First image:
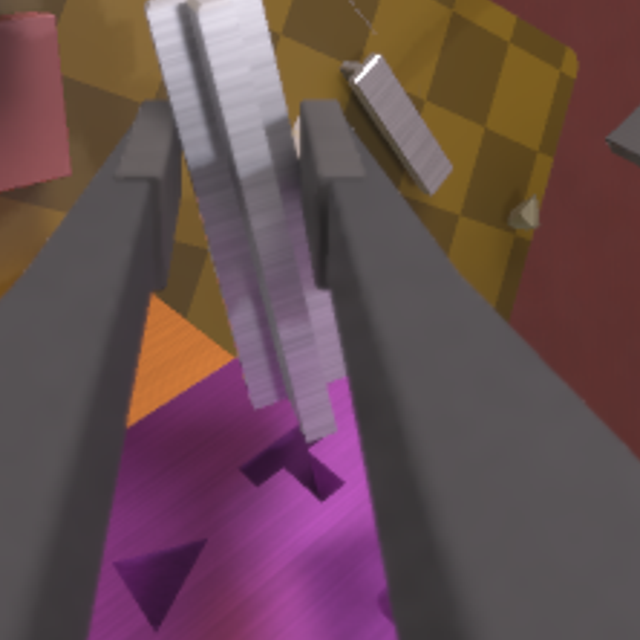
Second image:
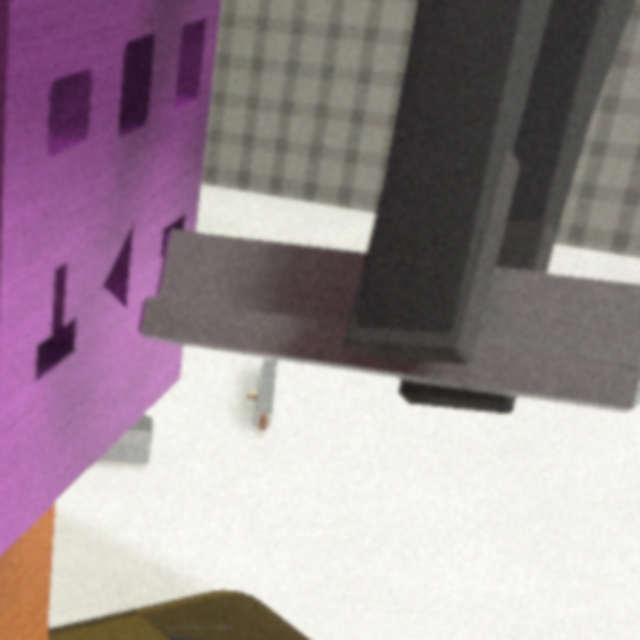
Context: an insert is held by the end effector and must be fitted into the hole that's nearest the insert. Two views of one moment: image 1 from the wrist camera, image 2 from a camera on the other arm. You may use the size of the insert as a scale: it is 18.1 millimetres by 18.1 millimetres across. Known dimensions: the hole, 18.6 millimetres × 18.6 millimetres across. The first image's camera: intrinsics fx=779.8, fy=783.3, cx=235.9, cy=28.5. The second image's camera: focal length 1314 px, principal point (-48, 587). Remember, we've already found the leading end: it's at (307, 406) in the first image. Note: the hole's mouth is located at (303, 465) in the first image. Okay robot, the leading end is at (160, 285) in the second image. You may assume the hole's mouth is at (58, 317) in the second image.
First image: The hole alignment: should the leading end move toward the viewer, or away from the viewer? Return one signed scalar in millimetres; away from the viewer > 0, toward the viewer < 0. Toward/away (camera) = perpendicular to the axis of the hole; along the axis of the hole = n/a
7.7

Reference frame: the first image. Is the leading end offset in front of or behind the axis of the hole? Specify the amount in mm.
in front, 7.7 mm

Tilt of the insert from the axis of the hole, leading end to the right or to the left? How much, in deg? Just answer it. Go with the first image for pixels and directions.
0°

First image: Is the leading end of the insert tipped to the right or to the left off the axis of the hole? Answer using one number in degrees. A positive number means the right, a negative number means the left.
0

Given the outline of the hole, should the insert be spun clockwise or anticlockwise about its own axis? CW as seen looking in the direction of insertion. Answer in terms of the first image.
anticlockwise

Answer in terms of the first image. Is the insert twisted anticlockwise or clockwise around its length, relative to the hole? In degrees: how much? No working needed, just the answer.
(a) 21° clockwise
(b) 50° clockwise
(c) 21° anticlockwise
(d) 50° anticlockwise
a

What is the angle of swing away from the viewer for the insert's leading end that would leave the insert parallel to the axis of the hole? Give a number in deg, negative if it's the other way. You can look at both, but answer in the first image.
-1

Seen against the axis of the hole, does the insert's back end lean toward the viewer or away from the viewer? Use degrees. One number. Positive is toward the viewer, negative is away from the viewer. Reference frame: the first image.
1
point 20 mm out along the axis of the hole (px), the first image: (279, 375)
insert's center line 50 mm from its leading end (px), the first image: (242, 146)
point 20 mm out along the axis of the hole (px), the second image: (165, 335)
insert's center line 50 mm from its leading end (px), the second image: (468, 326)
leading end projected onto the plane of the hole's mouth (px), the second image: (61, 269)
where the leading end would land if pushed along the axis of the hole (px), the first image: (329, 491)

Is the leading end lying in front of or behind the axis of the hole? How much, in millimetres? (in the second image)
in front, 2.3 mm

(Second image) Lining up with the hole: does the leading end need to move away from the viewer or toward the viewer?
away
